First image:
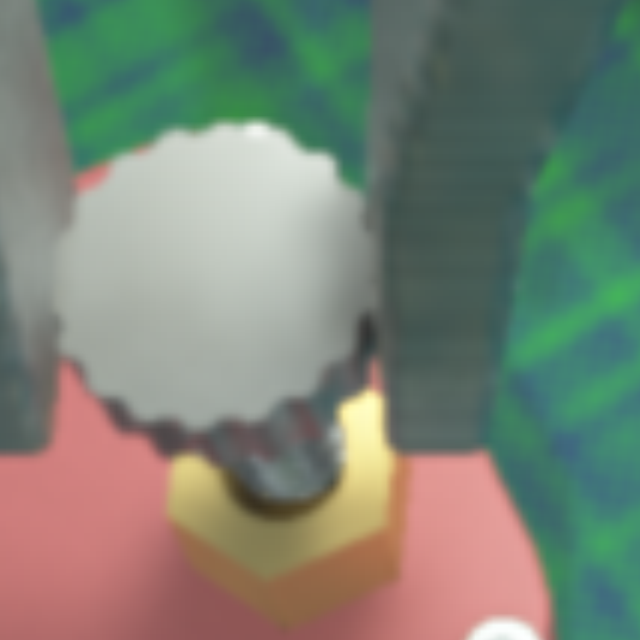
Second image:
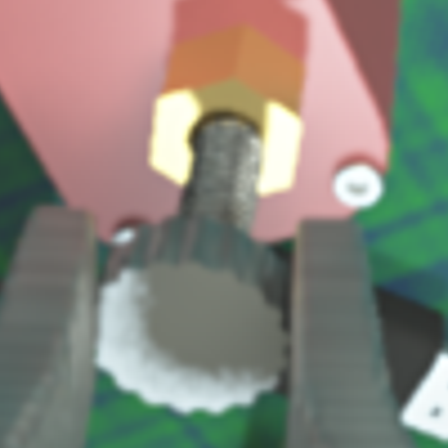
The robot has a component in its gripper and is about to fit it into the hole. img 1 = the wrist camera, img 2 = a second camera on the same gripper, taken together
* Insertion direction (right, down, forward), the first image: [0.07, 0.44, 0.89]
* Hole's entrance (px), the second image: (225, 142)
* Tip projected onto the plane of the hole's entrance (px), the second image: (232, 140)
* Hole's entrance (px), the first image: (282, 461)
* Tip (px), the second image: (230, 149)
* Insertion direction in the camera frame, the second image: [0.05, -0.55, 0.83]
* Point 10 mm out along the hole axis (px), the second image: (213, 201)
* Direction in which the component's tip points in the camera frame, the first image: [0.09, 0.42, 0.90]
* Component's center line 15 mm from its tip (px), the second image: (209, 244)
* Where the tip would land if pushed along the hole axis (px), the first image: (293, 456)
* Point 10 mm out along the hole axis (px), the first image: (261, 402)
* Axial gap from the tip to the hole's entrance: 1.6 mm

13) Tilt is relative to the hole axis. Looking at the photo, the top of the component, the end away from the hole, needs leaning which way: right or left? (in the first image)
right
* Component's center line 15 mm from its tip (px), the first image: (252, 361)

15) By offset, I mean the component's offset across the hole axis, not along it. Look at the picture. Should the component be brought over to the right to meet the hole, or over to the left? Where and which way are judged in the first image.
left
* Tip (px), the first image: (290, 446)
